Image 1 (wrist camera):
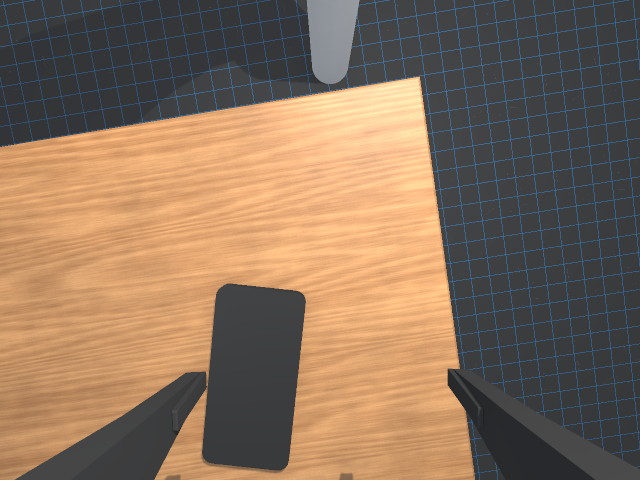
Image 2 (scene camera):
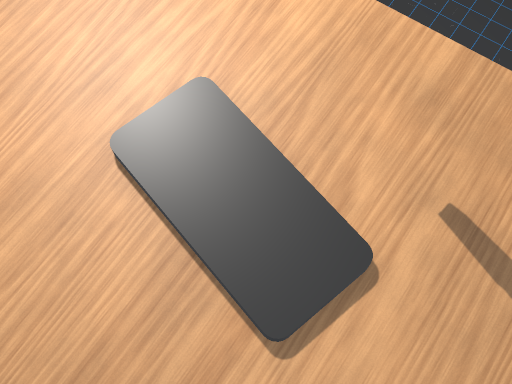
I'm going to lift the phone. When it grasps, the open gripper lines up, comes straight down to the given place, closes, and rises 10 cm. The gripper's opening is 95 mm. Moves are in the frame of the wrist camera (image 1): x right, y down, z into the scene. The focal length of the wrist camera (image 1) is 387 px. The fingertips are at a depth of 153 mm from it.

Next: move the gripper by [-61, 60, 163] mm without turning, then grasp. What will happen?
It's held firmly, and lifts cleanly.

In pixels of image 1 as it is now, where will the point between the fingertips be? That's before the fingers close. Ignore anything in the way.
[248, 379]

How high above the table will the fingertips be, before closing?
5 mm
